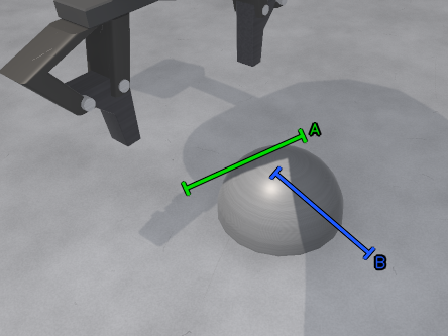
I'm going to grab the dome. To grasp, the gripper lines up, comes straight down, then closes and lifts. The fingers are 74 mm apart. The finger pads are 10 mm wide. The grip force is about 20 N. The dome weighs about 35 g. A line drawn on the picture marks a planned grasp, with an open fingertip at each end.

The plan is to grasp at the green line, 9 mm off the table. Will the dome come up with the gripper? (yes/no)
no
